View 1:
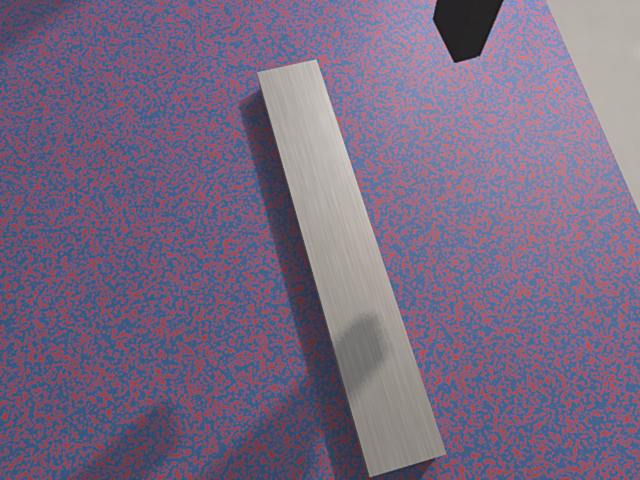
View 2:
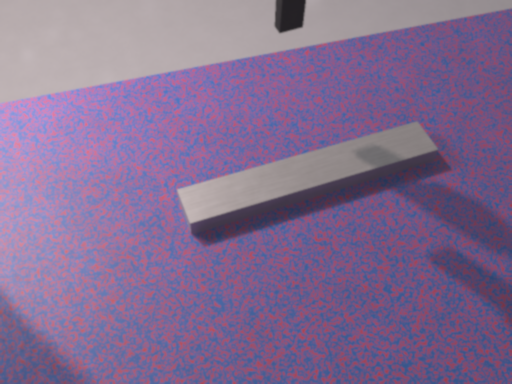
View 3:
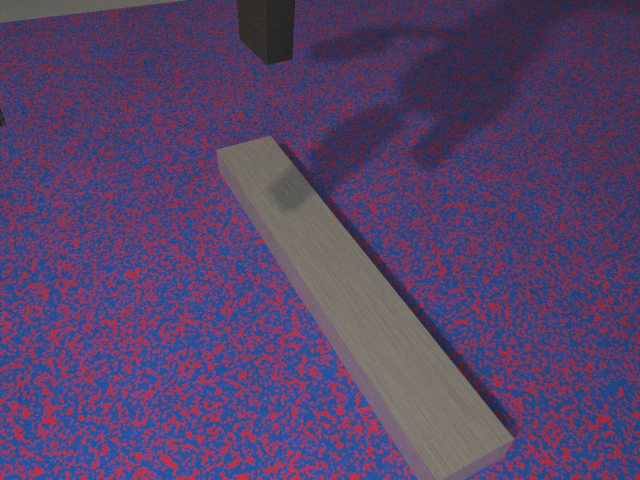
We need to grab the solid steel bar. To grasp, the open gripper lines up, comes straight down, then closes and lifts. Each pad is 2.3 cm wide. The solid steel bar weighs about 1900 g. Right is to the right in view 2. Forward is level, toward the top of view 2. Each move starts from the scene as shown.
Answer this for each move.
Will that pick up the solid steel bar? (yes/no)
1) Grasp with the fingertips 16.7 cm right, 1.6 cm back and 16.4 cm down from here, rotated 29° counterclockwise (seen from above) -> no
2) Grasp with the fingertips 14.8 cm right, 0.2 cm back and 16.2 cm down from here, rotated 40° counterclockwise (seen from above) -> no
